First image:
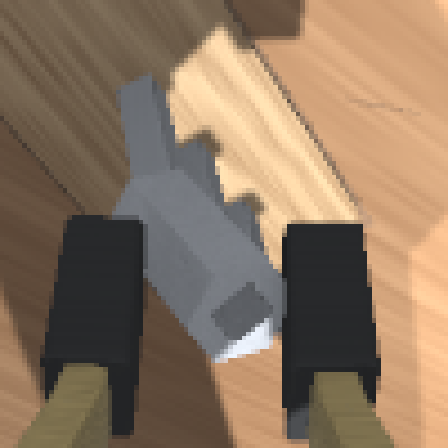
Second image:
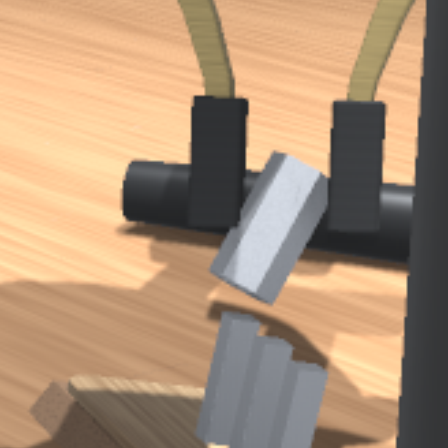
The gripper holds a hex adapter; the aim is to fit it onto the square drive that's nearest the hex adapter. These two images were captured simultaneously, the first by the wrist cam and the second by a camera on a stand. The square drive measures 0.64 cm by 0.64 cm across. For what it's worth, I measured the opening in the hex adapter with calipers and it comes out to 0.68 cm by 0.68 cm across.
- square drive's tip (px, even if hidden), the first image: (165, 209)
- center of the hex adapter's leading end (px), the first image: (156, 213)
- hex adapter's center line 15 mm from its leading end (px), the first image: (200, 264)
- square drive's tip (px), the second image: (241, 317)
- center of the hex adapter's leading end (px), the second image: (239, 288)
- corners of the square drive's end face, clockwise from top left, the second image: (222, 311), (250, 314), (261, 323), (233, 319)
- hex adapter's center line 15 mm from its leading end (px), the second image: (275, 223)
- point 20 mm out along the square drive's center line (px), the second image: (263, 221)
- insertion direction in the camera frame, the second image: [-0.20, 0.91, 0.36]
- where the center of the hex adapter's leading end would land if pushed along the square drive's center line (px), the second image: (234, 310)
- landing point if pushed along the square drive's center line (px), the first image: (151, 189)
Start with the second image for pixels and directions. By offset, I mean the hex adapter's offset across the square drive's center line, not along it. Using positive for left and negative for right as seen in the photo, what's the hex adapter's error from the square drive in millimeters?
+1.6 mm
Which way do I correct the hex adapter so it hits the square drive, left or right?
right
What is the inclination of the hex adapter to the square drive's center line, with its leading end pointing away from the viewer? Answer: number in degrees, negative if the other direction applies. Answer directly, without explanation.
-15
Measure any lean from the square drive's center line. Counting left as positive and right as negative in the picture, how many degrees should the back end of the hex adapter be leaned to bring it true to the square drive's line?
16°
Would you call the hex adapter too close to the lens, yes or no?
No
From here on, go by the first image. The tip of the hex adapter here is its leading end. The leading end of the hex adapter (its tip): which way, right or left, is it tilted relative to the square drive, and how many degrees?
Left, 17°
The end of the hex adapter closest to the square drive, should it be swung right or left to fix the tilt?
It should be swung right.
